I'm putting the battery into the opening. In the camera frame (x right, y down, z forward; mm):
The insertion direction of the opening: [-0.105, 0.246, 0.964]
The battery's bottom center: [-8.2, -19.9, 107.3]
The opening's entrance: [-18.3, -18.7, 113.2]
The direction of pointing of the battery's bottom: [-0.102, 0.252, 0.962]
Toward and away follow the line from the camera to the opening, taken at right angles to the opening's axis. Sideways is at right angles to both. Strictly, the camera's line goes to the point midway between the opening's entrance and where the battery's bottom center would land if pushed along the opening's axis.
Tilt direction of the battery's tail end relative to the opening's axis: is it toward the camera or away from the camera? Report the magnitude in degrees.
0°
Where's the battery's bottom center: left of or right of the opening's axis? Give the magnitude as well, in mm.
9.4 mm right
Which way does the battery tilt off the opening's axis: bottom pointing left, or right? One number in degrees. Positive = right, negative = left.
0
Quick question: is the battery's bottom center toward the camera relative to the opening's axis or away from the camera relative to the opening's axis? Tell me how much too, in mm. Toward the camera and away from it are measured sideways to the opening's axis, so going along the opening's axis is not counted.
0.8 mm toward
